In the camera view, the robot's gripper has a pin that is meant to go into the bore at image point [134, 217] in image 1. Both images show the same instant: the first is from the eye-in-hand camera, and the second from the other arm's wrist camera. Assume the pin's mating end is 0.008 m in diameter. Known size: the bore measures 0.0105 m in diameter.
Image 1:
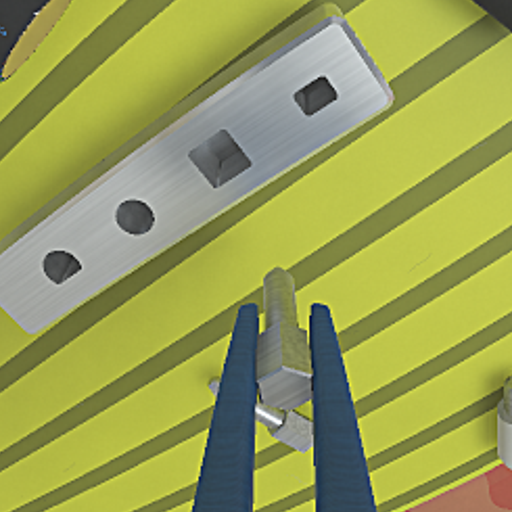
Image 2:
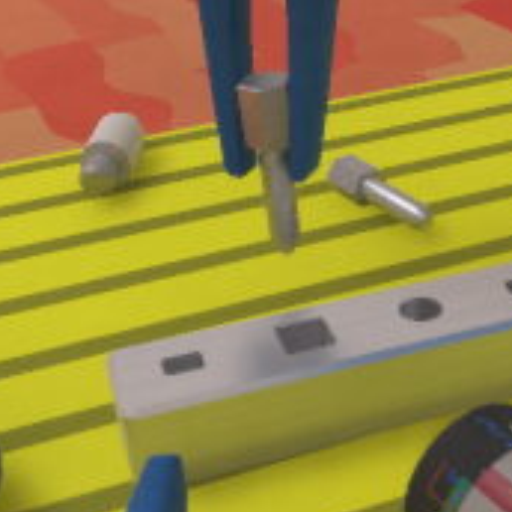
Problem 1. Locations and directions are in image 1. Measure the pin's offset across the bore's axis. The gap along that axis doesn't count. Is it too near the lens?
No

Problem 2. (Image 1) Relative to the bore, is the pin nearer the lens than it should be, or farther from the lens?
Farther

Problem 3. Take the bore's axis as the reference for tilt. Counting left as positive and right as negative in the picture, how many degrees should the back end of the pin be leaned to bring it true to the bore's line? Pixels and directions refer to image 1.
3°

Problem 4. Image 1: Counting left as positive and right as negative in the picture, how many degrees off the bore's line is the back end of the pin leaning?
-3°

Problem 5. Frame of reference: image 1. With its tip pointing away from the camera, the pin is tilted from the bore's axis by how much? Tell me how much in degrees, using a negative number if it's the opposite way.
1
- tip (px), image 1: x=277, y=272
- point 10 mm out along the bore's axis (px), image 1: x=126, y=236
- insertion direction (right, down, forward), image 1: [0.00, -0.48, 0.88]
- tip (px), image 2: x=287, y=251
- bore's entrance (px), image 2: x=420, y=309
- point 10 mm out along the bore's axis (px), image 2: x=420, y=272
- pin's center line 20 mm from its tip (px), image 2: x=277, y=178
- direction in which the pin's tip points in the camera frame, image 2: [0.08, 0.85, 0.53]
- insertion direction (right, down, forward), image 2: [0.03, 0.84, 0.54]
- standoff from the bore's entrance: 3.4 mm
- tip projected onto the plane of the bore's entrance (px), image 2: x=288, y=263
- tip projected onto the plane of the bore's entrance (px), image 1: x=277, y=265

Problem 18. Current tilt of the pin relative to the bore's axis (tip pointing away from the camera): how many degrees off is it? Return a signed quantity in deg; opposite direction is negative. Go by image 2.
-1

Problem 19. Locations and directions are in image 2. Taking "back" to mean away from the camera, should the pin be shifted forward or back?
forward

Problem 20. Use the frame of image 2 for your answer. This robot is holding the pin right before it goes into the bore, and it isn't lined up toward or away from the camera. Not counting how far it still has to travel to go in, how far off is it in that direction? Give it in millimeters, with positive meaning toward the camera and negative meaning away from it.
-24.8 mm
